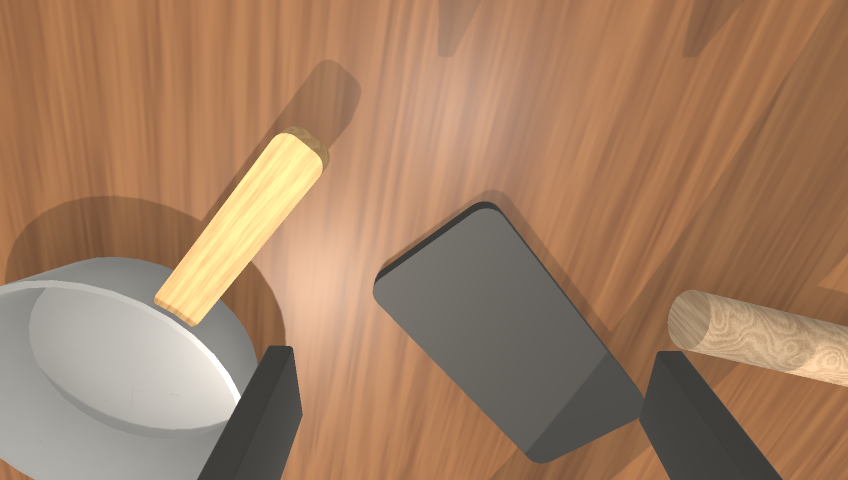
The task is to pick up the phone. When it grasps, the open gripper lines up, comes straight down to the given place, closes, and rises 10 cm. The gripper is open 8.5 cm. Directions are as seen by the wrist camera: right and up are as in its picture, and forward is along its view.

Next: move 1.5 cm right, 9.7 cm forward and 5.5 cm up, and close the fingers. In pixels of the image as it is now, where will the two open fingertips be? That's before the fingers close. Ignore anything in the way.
(389, 196) and (574, 197)

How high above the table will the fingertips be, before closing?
0.8 cm

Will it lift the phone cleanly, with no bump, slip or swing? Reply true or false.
false
